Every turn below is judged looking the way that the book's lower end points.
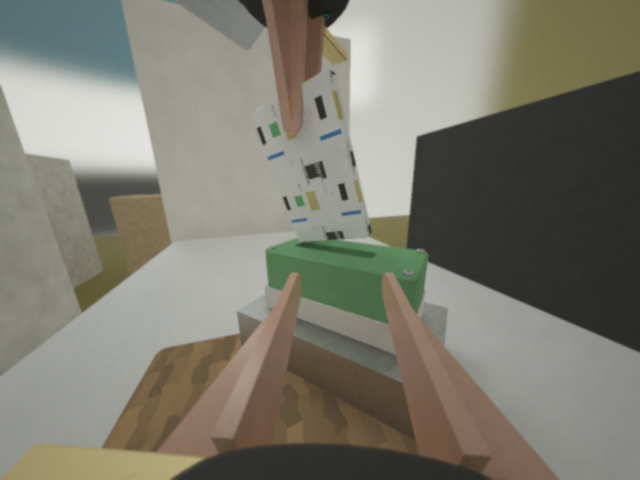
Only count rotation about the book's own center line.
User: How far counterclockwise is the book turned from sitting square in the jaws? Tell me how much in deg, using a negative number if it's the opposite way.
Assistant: -1
